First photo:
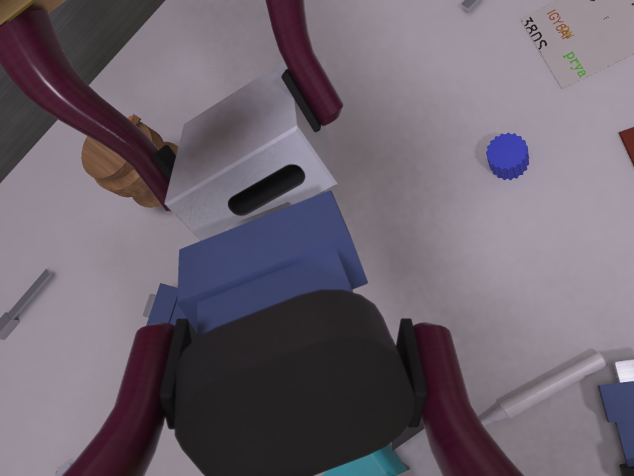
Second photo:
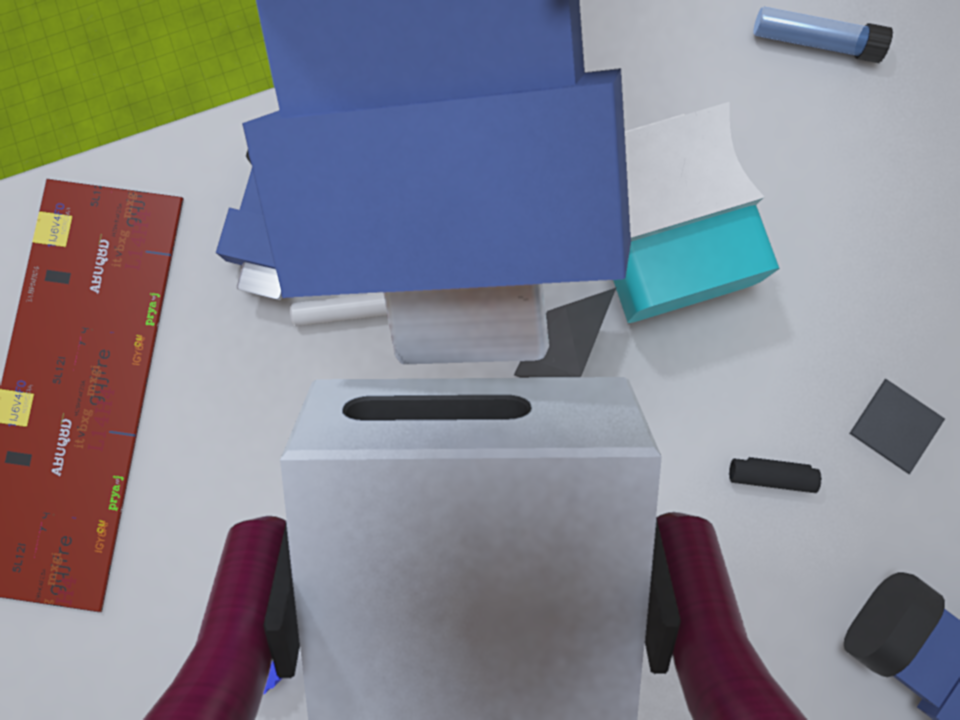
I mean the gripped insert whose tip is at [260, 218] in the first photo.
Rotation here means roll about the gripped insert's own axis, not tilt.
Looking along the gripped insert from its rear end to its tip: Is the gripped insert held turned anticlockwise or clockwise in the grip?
anticlockwise

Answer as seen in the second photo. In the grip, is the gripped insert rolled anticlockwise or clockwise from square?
anticlockwise

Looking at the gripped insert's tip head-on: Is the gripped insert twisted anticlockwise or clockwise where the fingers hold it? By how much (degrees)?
clockwise, 20 degrees

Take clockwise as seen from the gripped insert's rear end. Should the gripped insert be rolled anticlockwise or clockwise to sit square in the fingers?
clockwise

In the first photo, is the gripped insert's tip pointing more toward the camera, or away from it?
away
